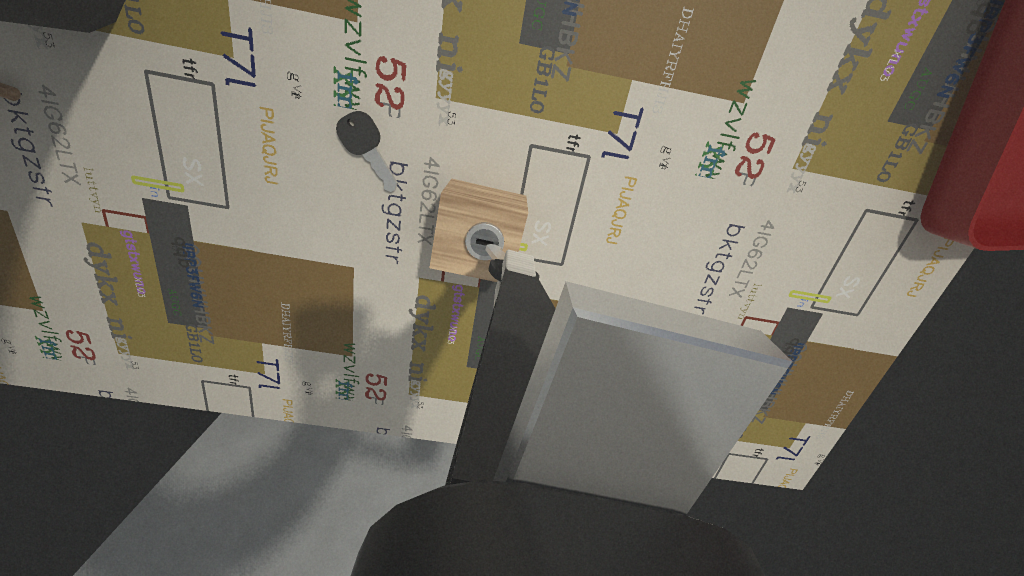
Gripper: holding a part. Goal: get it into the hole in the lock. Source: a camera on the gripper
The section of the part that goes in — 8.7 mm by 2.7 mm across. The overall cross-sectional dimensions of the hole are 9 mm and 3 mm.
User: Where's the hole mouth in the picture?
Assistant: [484, 242]

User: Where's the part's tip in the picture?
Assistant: [492, 246]

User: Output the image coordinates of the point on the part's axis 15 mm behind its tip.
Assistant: [500, 256]

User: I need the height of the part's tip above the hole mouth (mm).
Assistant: 3 mm

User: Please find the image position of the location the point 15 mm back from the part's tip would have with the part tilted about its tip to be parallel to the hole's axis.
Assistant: [491, 257]

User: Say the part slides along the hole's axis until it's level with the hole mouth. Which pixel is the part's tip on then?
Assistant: [492, 244]

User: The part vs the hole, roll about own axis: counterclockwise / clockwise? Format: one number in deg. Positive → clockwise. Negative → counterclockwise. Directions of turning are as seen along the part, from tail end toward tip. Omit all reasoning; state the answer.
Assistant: 2

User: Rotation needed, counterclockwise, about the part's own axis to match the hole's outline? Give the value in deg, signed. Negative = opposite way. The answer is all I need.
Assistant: 2

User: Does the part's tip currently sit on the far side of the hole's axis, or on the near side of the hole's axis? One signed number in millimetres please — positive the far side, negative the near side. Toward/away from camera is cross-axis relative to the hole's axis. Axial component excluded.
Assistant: 0

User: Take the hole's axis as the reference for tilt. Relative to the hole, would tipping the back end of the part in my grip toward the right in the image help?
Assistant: No

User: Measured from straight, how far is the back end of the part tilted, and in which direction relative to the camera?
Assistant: 4°, toward the camera

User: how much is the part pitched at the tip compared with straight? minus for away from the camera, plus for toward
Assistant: -4°
